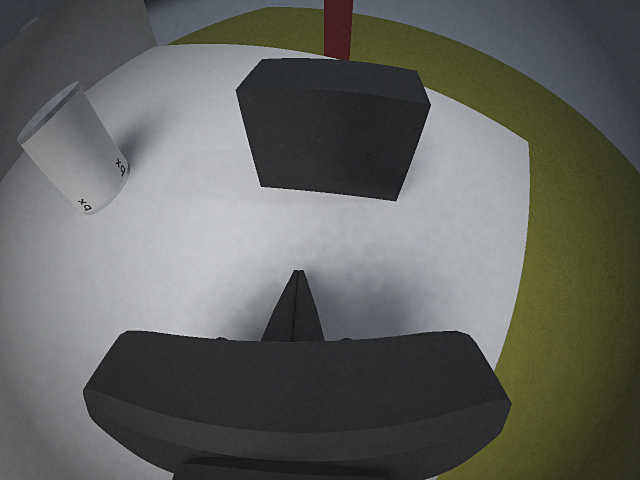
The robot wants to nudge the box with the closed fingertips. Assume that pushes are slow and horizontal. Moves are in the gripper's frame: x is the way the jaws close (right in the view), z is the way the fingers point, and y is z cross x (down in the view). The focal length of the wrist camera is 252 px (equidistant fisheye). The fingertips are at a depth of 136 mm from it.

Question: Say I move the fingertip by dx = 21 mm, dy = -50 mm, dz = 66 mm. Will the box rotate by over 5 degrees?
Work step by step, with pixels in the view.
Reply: The push goes from (299, 275) to (329, 165).
In the view, it goes mostly up.
The center of mass is at (333, 128). Projected to the push's height, it's at (331, 158).
The push's line passes through the center of mass.
Pushing up, through the center of mass, slides it with almost no turn.
Answer: No.

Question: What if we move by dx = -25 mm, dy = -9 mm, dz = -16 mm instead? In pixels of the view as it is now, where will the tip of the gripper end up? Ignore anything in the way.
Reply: (244, 278)
